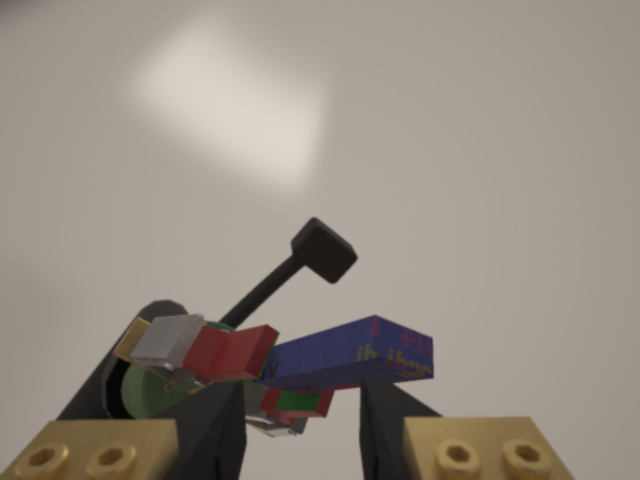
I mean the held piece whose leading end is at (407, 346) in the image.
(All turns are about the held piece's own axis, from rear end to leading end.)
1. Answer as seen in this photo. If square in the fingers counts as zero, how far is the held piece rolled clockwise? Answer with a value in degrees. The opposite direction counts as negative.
-14
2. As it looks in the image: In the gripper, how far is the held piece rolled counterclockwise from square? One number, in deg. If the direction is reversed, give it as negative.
14
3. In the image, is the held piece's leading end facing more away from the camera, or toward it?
toward
